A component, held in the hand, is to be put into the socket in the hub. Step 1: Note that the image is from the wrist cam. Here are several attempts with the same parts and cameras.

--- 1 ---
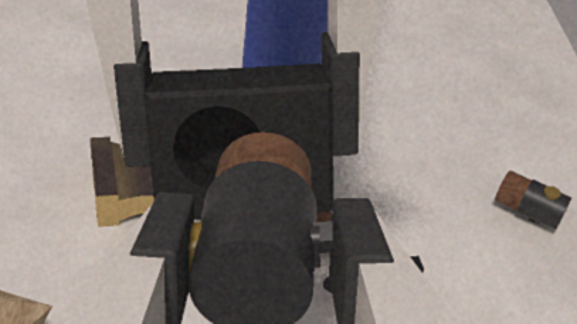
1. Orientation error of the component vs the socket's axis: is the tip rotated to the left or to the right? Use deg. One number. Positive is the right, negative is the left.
6.9
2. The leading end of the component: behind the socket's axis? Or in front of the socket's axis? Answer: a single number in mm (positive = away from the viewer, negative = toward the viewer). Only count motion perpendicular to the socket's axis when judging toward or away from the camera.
1
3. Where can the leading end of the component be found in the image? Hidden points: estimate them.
(264, 171)
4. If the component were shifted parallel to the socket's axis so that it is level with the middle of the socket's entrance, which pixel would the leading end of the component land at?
(261, 149)

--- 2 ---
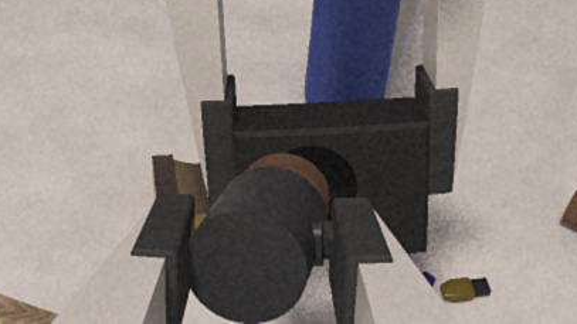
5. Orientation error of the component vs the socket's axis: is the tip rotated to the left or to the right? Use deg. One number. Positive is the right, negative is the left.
9.4
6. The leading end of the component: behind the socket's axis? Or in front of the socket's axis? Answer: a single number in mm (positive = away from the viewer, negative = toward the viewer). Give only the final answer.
-1
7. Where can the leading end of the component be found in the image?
(284, 196)
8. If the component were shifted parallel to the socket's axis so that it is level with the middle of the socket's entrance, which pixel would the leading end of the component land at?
(283, 189)

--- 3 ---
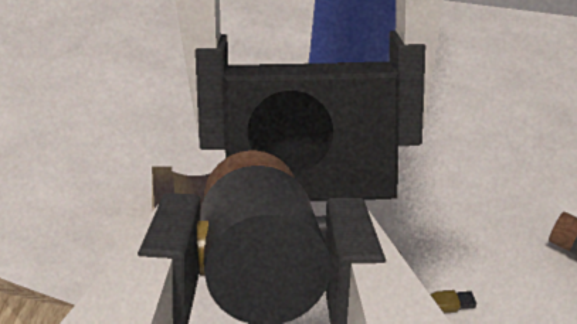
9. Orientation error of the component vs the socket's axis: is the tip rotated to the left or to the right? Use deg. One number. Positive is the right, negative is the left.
-6.4
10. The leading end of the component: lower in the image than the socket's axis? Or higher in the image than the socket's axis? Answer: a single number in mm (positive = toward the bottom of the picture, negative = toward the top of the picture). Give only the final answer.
10
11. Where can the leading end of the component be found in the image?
(250, 193)
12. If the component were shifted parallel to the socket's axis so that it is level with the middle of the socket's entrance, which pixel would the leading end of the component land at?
(254, 164)

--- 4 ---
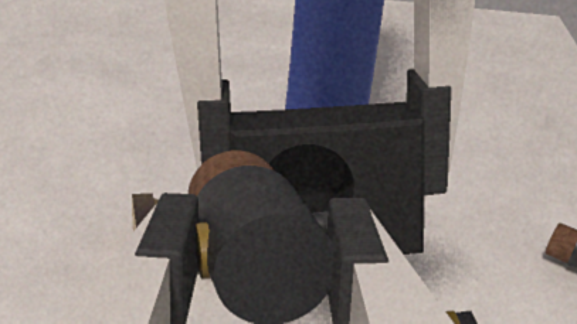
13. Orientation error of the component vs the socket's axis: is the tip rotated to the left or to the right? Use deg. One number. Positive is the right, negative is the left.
-10.1
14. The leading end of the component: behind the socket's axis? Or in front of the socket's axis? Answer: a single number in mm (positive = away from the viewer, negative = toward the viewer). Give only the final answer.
-3
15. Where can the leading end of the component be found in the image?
(233, 193)
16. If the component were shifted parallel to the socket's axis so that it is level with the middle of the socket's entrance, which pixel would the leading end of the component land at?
(233, 188)

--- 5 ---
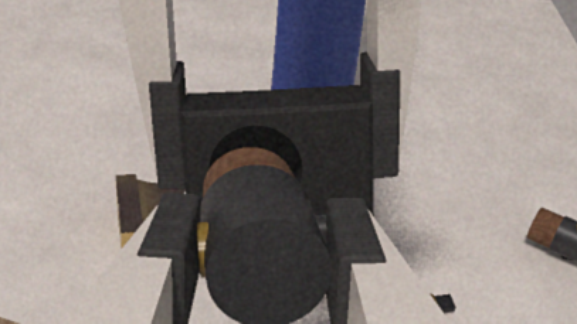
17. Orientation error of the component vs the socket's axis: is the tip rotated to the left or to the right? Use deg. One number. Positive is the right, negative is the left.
-4.2
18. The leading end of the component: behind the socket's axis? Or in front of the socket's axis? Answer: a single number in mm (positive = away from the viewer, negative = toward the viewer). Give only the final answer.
3
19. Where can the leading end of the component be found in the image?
(249, 189)
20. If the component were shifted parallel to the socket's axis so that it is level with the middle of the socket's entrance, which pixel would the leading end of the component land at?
(248, 178)
